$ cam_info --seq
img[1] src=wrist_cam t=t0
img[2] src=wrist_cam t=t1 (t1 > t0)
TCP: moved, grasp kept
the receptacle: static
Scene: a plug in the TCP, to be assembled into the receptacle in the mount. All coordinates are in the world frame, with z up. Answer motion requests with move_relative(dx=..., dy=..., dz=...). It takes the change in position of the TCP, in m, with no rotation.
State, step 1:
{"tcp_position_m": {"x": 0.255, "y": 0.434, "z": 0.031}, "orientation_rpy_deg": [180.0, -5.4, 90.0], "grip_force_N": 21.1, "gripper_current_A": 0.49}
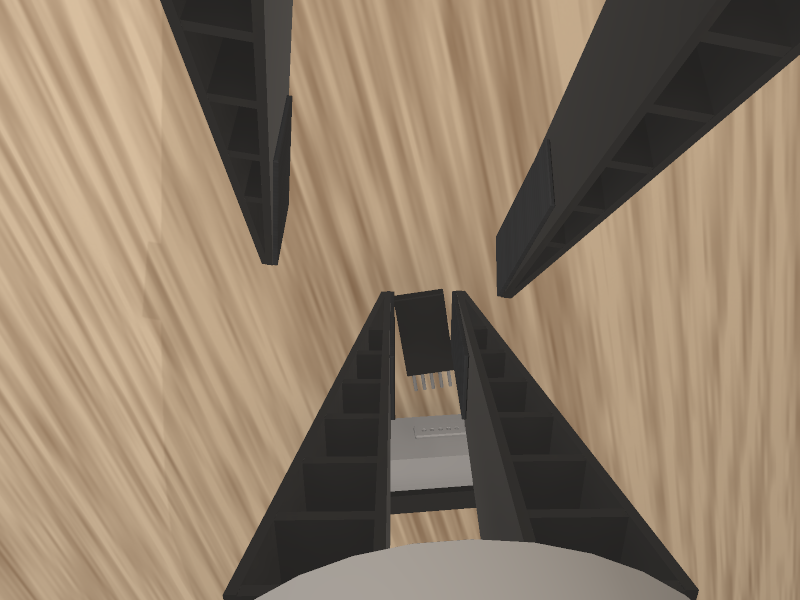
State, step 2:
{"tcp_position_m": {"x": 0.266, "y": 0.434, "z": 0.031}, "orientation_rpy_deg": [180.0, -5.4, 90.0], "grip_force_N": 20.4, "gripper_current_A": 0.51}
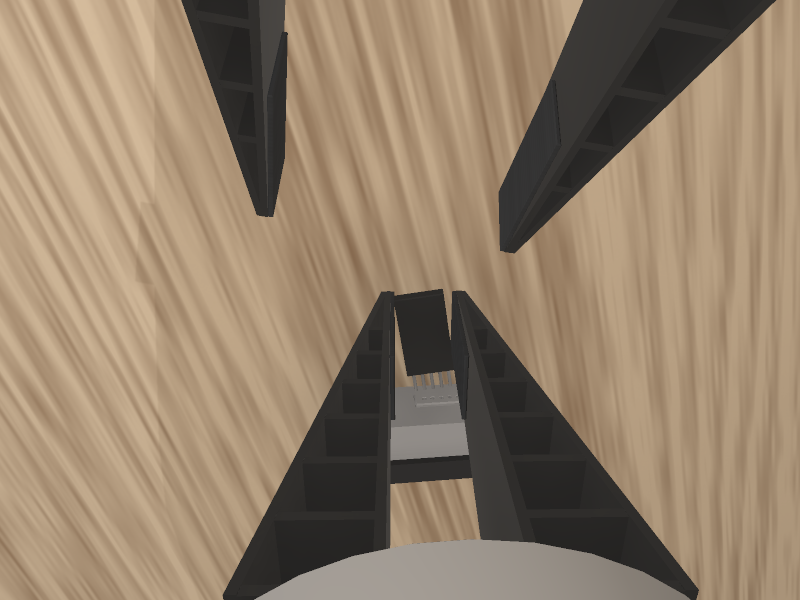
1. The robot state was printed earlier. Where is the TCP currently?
{"x": 0.266, "y": 0.434, "z": 0.031}
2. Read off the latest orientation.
[180.0, -5.4, 90.0]
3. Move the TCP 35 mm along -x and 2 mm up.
move_relative(dx=-0.035, dy=0.000, dz=0.002)
